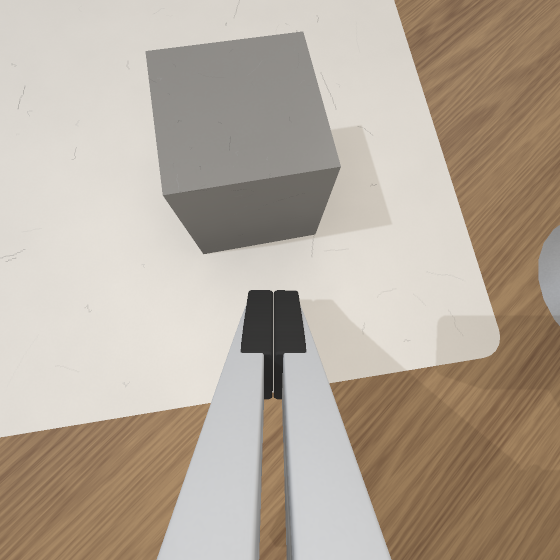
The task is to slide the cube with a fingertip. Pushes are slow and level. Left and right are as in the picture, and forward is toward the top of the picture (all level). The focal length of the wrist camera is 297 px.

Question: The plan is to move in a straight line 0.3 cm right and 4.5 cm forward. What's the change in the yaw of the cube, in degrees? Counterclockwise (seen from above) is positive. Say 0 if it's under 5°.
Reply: 8
